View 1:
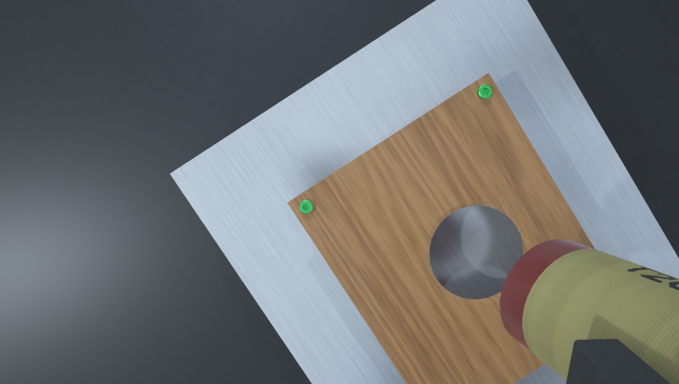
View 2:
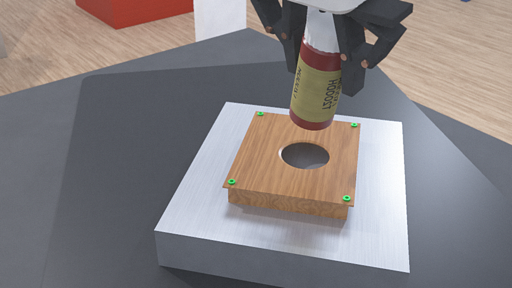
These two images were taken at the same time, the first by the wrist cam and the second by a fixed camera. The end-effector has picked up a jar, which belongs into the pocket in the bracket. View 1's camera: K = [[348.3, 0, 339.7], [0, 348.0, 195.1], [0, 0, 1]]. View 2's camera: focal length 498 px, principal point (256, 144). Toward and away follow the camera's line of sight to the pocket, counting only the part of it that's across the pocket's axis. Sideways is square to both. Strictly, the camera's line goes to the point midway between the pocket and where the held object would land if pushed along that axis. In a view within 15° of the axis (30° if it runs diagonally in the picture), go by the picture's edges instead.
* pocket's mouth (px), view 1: (477, 253)
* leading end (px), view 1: (543, 290)
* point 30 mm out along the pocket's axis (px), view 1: (516, 274)
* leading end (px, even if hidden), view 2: (310, 116)
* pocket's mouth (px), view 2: (305, 154)
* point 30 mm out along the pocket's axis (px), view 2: (308, 121)
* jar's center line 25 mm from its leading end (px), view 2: (316, 91)
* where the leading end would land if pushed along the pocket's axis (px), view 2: (307, 157)
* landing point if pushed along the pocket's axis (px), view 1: (487, 259)

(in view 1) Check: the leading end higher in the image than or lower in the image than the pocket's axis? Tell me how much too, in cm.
0.03 cm lower

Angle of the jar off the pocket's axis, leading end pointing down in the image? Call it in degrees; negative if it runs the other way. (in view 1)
0

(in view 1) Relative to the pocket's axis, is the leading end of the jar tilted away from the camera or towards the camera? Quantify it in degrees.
15 degrees towards

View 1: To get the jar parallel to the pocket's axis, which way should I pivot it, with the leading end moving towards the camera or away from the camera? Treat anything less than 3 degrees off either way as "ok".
away

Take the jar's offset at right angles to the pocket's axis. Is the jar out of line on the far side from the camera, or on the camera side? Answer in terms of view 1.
On the far side from the camera, 5.0 mm.

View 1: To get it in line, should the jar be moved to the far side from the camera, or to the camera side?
To the camera side, 5.0 mm.

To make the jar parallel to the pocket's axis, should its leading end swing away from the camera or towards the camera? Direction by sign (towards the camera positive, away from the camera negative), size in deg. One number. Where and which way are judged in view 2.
14
